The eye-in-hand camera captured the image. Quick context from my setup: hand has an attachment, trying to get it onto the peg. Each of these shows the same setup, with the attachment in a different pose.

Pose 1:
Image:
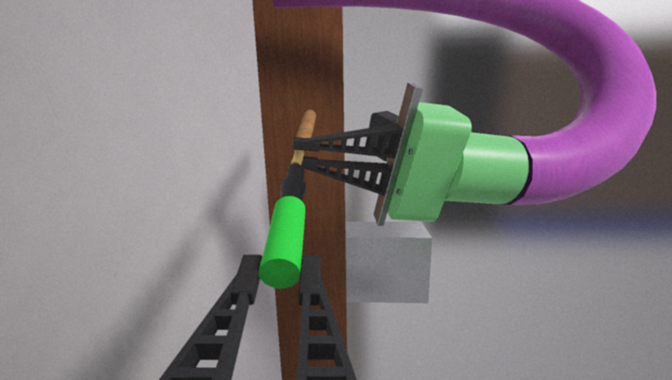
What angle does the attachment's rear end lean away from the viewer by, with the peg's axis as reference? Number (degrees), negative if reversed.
-2.4

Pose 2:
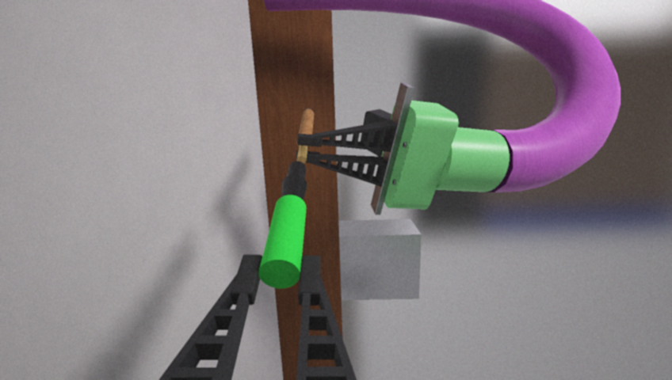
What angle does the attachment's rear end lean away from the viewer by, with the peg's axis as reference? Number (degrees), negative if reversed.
-0.1

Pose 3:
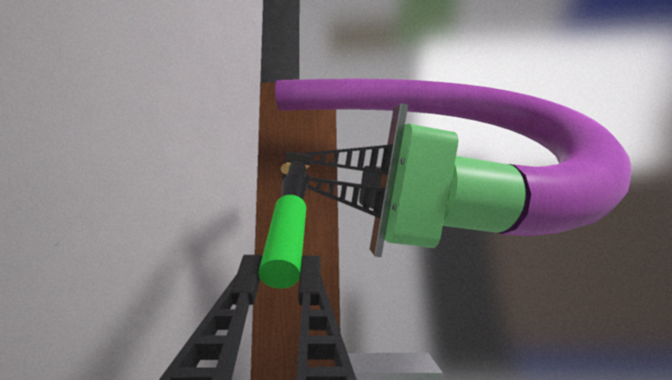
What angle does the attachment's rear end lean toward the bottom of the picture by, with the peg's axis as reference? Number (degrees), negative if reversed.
24.2
